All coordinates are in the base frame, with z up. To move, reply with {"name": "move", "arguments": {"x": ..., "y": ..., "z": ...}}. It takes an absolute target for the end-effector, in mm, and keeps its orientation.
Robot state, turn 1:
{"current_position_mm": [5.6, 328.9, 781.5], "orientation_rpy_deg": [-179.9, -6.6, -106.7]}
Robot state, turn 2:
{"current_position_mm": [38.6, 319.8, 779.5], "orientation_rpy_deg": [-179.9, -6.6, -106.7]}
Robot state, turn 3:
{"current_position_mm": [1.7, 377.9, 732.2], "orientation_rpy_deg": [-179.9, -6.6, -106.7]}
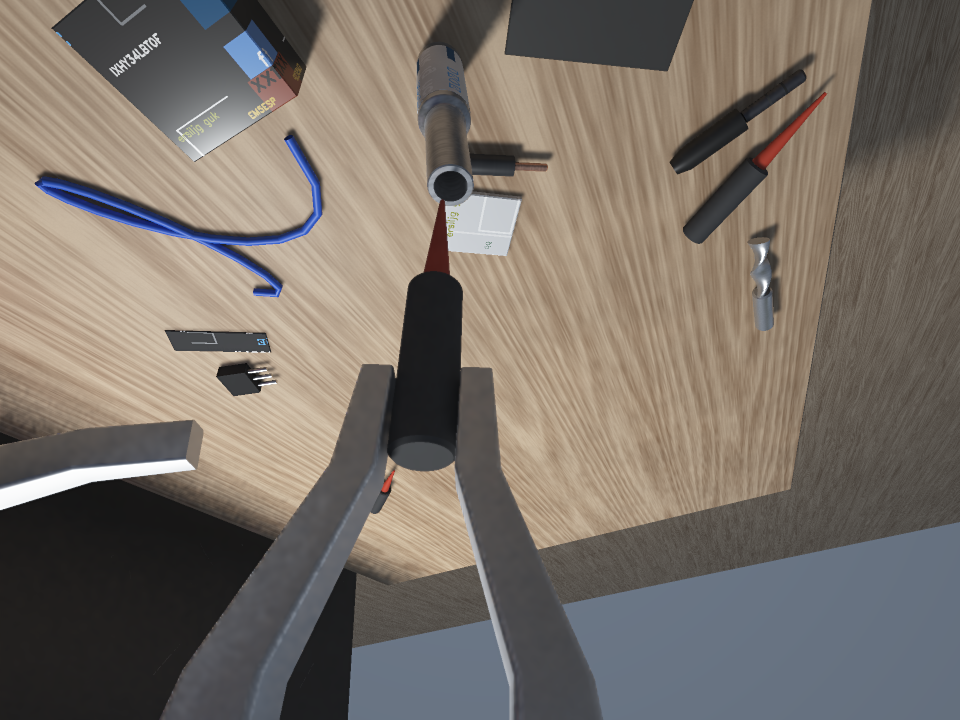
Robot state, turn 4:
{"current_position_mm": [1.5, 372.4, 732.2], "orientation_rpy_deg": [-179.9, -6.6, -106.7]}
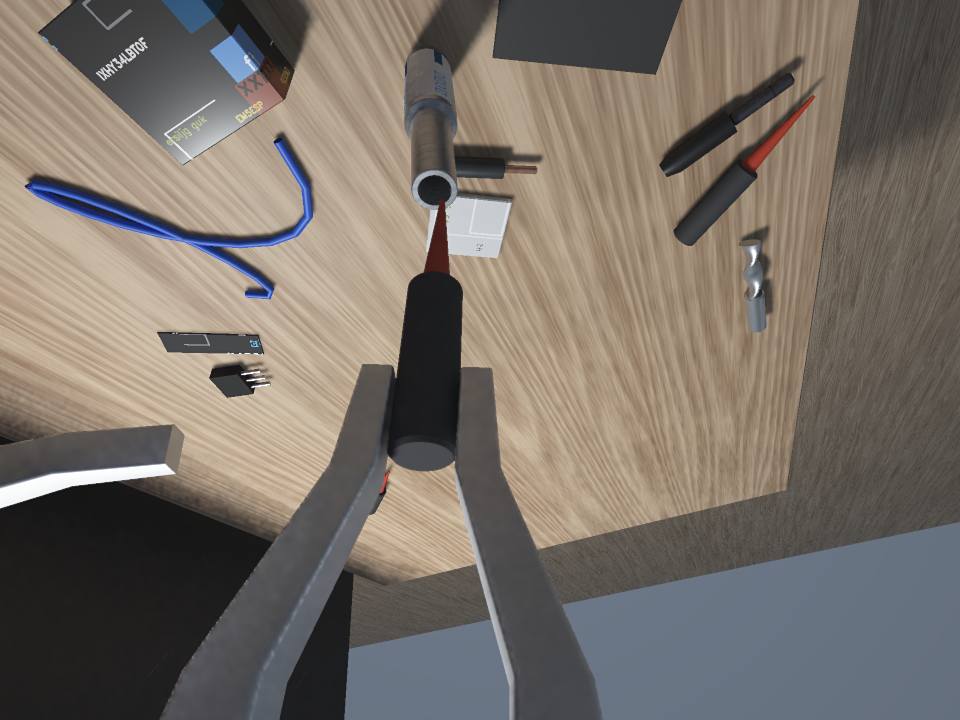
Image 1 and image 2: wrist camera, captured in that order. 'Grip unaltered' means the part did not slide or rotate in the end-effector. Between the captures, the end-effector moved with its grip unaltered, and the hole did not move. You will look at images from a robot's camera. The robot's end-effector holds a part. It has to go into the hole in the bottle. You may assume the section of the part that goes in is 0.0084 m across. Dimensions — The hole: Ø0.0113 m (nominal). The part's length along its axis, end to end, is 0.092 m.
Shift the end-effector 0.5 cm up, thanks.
{"name": "move", "arguments": {"x": 1.5, "y": 372.4, "z": 737.2}}
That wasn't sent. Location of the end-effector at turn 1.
[5.6, 328.9, 781.5]
